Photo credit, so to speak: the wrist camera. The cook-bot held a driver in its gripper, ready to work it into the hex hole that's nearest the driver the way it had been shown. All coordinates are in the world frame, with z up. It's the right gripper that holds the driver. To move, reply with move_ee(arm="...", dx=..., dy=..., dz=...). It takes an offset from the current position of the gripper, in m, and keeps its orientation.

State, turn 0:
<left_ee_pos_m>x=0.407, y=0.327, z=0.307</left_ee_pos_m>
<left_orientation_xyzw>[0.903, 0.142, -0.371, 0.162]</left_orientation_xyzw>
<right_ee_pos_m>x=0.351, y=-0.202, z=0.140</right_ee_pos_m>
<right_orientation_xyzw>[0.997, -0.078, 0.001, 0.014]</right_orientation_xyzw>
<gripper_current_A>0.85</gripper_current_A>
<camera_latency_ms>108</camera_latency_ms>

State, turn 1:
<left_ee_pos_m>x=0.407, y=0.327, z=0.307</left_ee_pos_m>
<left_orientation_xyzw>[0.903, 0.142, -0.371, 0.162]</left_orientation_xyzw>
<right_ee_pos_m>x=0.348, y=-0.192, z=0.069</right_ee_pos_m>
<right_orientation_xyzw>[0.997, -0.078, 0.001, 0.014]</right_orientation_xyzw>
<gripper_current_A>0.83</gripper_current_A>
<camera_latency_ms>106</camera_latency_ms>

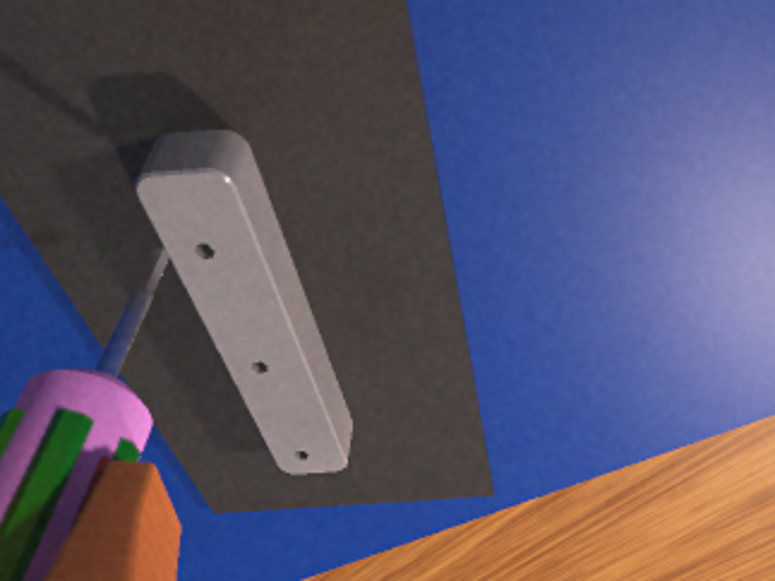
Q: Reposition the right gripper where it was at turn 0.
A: move_ee(arm="right", dx=0.003, dy=-0.010, dz=0.071)
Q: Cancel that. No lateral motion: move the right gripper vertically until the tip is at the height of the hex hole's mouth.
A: move_ee(arm="right", dx=0.000, dy=0.000, dz=-0.004)
